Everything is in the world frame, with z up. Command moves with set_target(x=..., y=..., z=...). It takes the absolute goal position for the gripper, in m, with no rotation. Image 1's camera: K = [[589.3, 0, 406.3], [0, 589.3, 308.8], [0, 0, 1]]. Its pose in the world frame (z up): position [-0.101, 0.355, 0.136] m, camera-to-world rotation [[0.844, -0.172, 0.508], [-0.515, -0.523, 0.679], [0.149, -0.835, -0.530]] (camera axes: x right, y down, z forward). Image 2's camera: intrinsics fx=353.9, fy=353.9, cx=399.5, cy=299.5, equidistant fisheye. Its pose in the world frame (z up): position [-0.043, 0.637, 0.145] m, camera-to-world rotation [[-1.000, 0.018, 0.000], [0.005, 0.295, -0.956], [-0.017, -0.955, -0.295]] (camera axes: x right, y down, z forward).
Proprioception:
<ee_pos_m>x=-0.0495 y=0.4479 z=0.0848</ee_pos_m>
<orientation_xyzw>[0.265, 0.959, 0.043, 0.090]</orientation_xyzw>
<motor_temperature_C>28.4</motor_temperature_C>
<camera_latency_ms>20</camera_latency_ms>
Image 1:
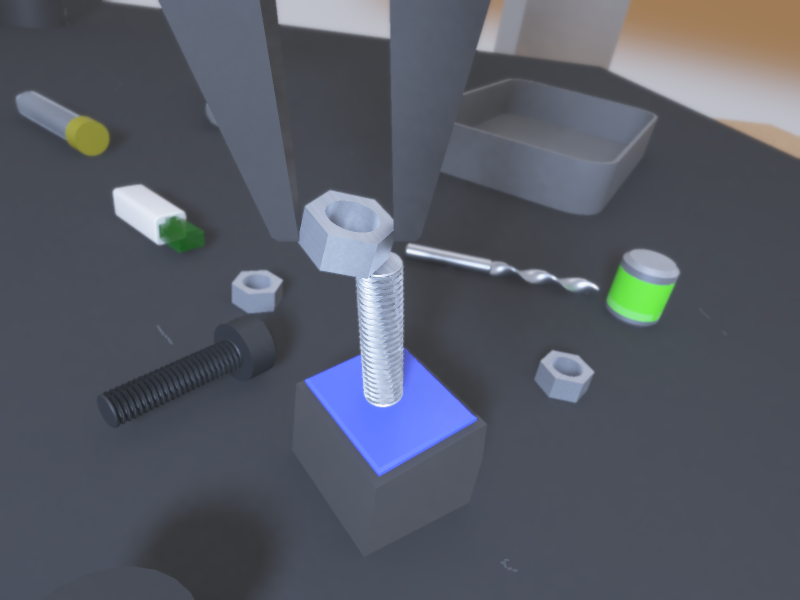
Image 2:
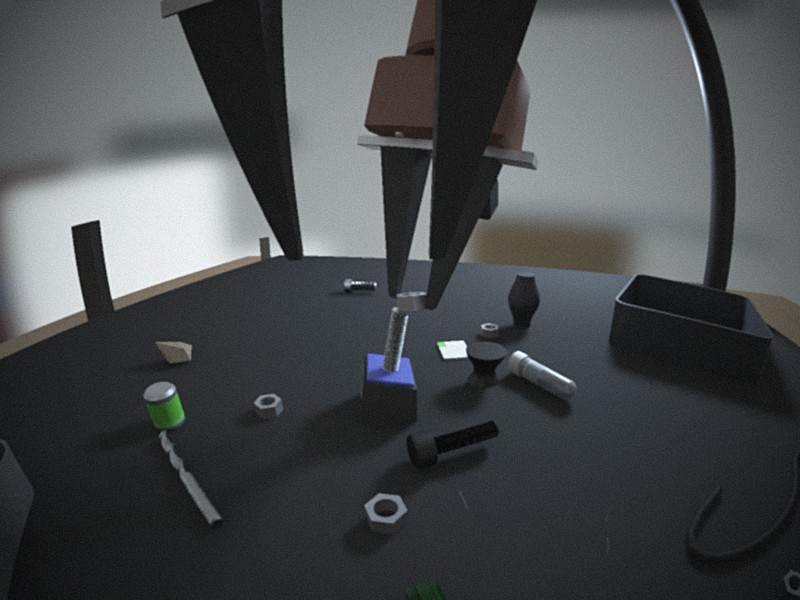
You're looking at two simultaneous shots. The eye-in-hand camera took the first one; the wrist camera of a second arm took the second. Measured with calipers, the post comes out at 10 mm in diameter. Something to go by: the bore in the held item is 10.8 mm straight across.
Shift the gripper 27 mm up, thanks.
set_target(x=-0.0495, y=0.4479, z=0.1118)
